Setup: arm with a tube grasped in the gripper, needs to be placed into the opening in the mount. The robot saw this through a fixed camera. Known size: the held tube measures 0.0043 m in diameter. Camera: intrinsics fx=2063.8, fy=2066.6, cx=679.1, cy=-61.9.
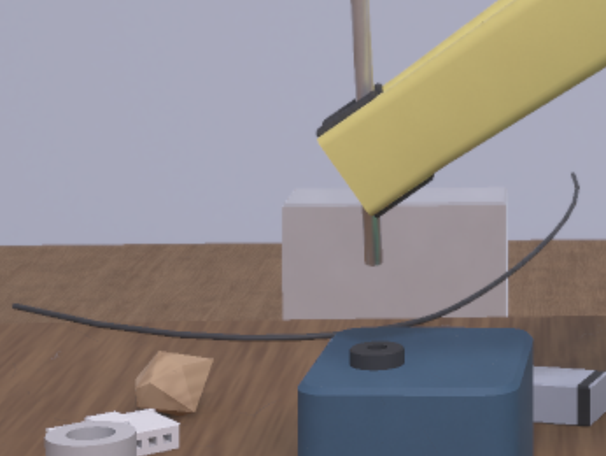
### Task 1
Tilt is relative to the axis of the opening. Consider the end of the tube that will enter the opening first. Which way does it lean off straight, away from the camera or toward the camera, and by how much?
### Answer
Away from the camera, 11°
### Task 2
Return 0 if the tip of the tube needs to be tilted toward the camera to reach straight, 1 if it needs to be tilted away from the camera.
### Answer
0
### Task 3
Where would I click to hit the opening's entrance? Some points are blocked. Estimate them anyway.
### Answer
(376, 347)
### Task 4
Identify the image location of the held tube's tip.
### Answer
(373, 262)
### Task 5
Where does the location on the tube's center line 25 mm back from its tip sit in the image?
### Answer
(368, 164)
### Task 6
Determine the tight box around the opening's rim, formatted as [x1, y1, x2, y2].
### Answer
[366, 344, 387, 349]
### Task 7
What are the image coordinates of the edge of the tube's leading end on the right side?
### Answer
(382, 262)
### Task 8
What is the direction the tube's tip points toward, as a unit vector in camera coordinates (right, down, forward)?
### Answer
[0.01, 0.97, 0.24]
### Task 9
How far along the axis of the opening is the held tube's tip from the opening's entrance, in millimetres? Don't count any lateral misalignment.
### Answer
21 mm
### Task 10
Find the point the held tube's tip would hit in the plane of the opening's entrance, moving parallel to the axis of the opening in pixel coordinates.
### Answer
(374, 348)
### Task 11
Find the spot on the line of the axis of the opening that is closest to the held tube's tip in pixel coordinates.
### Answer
(376, 261)
